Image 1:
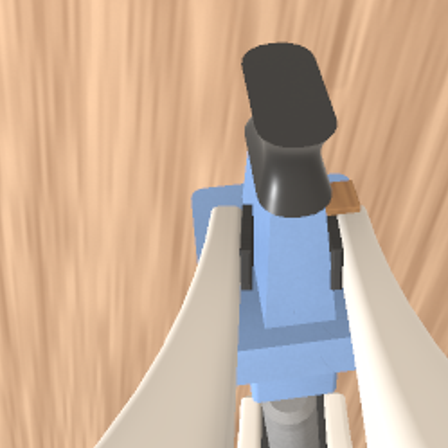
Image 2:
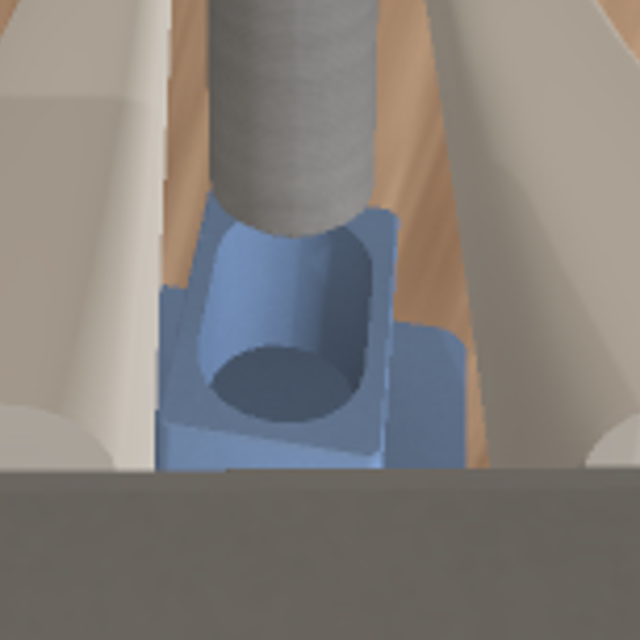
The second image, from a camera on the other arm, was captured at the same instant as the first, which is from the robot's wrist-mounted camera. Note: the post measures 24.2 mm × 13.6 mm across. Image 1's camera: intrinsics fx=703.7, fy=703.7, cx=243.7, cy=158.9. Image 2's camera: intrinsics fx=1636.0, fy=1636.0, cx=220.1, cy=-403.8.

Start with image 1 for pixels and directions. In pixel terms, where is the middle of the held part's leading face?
(284, 341)
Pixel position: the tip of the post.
(287, 374)
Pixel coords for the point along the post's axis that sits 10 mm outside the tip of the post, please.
(284, 353)
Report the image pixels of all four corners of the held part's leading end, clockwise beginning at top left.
(237, 295), (311, 286), (337, 393), (253, 404)
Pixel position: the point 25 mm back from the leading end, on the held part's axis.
(284, 274)
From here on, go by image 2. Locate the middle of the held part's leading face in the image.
(288, 307)
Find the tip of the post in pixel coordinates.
(289, 156)
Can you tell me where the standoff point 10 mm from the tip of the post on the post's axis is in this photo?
(290, 250)
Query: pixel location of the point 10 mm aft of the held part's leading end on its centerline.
(280, 392)
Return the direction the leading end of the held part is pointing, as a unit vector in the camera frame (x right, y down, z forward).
[0.05, -0.93, -0.36]
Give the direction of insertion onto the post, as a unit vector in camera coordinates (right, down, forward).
[-0.01, -0.94, -0.33]
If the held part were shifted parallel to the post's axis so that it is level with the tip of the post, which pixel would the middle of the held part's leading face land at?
(287, 158)
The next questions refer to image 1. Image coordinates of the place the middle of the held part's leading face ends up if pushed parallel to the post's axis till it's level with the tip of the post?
(288, 375)
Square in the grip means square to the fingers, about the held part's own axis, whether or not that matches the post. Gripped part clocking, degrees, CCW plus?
+8°
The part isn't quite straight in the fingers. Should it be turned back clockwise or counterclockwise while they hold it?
It should be turned back clockwise, 8 degrees.
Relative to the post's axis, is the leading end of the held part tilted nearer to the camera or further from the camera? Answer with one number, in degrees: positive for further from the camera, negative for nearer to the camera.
-1
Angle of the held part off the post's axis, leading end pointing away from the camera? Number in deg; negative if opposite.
-1
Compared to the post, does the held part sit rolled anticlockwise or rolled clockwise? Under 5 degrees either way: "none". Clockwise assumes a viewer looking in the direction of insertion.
Anticlockwise
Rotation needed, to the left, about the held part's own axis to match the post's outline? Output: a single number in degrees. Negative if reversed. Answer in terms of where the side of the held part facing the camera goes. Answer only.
8
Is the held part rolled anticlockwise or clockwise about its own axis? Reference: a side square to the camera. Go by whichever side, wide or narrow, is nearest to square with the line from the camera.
Anticlockwise
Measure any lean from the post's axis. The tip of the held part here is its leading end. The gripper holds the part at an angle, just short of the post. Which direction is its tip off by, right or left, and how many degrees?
Left, 4 degrees
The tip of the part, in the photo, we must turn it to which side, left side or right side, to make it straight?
right
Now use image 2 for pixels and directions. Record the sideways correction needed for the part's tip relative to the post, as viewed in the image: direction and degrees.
Left, 4°
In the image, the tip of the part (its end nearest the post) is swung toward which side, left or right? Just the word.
right
